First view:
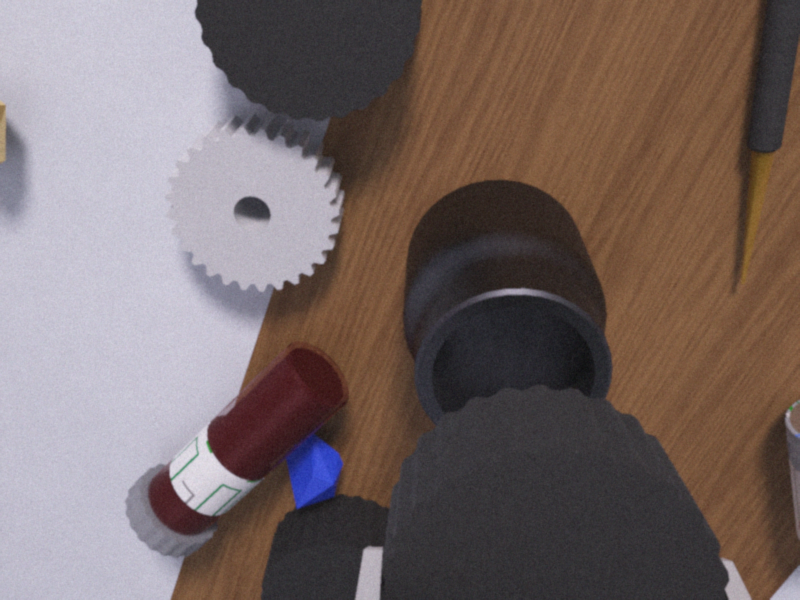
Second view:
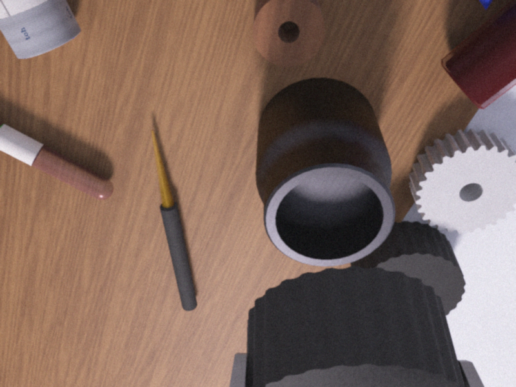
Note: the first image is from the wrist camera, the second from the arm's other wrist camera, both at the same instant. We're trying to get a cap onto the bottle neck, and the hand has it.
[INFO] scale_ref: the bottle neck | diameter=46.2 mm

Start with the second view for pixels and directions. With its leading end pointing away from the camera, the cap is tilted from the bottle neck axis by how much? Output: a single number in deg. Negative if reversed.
-12

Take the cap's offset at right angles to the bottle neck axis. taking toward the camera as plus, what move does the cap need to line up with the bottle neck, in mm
-1.0 mm

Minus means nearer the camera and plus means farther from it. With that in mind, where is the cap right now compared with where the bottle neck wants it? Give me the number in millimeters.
-1.0 mm
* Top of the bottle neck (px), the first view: (512, 378)
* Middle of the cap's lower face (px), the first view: (534, 521)
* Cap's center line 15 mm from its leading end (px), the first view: (544, 570)
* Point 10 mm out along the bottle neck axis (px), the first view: (516, 403)
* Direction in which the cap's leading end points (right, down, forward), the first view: [0.06, -0.27, 0.96]
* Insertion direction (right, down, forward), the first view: [0.04, -0.47, 0.88]
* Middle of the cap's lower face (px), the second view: (343, 320)
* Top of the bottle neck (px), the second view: (329, 220)
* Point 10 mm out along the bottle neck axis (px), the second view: (331, 239)
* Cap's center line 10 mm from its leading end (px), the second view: (347, 354)
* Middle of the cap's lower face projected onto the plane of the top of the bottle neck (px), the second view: (329, 218)
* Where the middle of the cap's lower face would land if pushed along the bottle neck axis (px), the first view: (512, 381)

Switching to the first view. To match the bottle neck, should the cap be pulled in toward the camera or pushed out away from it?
Pulled in
